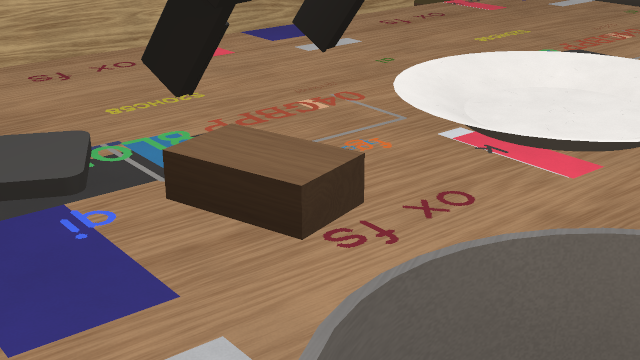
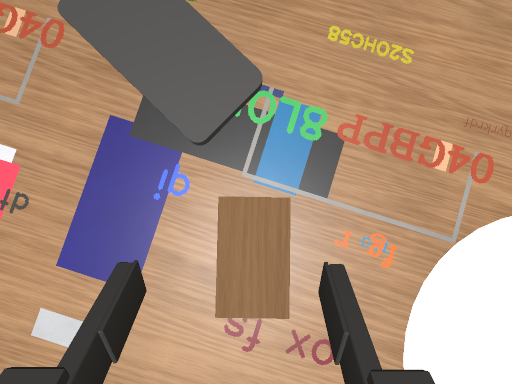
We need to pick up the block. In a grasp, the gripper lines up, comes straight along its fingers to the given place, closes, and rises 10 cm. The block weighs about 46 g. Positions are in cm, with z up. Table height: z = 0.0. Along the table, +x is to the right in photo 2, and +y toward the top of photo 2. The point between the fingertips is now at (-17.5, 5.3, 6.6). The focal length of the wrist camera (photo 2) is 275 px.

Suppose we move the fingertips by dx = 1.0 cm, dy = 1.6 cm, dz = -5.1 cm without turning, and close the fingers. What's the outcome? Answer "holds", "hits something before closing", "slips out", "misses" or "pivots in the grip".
holds
